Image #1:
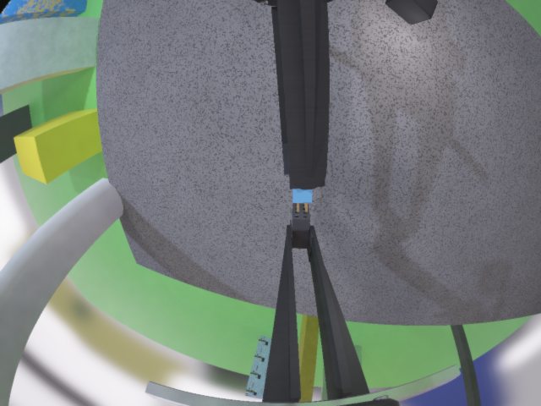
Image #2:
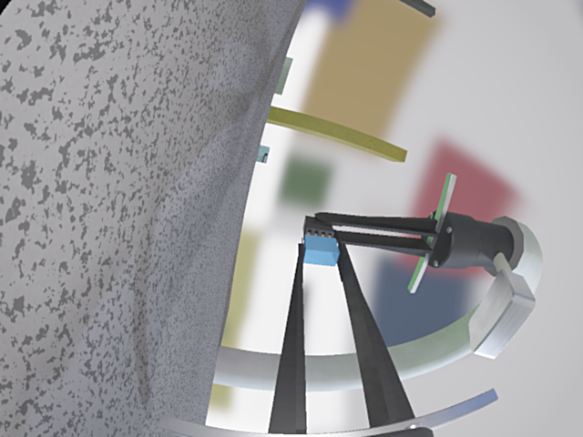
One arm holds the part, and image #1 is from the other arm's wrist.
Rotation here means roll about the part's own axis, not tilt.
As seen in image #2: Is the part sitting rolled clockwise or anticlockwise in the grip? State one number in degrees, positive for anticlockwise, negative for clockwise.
-9
